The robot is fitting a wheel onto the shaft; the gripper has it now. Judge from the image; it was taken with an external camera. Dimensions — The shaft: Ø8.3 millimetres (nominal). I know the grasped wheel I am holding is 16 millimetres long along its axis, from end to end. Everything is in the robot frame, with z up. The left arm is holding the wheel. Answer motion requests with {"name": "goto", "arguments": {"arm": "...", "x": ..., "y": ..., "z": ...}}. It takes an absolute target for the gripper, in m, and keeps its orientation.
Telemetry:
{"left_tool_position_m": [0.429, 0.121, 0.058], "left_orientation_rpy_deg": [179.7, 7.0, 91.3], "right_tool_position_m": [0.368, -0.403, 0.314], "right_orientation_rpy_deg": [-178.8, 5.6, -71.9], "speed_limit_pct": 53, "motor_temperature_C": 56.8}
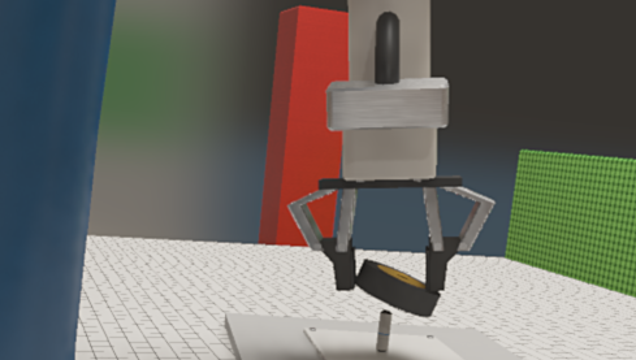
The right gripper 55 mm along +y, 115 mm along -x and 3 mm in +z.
{"name": "goto", "arguments": {"arm": "right", "x": 0.253, "y": -0.348, "z": 0.317}}
